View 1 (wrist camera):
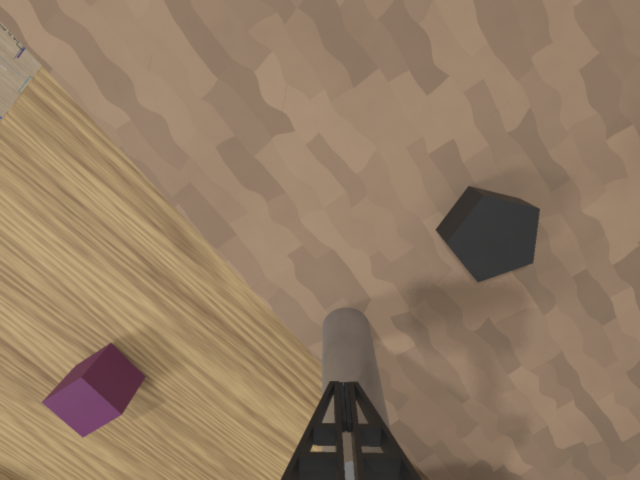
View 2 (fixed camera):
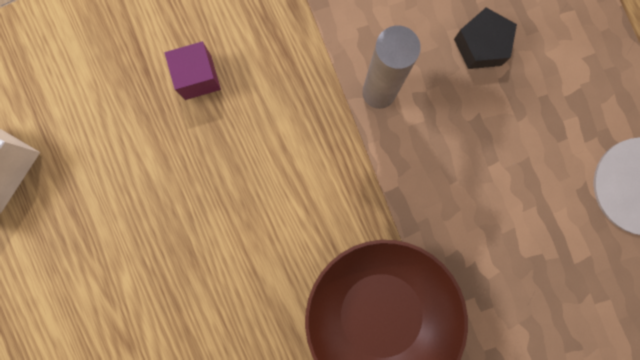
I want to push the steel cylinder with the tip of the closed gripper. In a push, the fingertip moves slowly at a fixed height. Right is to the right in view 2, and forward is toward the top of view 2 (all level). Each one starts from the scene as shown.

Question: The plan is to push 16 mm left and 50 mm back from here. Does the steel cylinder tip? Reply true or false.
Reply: true

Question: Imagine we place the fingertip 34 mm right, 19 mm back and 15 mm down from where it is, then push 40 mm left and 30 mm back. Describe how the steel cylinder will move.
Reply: It starts to tip over.

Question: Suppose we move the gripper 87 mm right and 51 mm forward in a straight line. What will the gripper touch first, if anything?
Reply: Nothing

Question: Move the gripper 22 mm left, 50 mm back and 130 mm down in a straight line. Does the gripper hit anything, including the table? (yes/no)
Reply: yes
